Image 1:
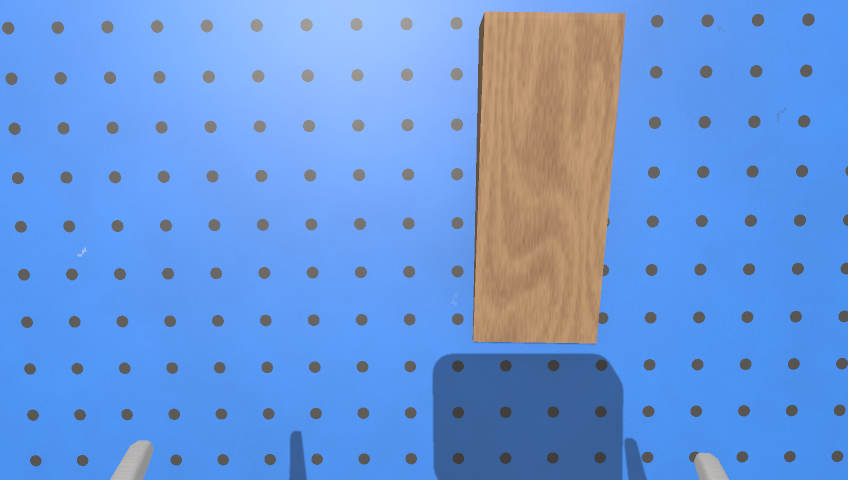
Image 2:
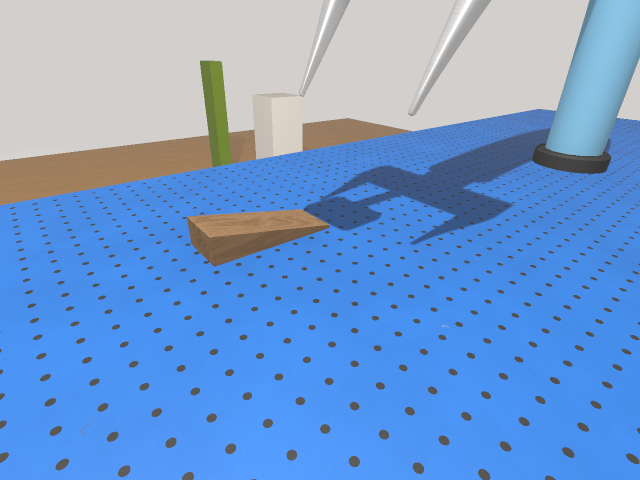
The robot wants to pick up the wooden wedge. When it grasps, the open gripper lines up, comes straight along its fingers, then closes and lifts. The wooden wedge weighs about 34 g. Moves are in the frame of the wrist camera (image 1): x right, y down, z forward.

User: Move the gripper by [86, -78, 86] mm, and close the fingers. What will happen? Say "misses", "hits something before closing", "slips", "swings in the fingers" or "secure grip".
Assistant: hits something before closing

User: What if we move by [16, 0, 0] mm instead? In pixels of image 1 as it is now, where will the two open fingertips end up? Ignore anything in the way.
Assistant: [231, 446] and [774, 458]

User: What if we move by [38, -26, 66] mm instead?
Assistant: [370, 289] and [735, 297]

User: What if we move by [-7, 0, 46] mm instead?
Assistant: [193, 393] and [597, 402]
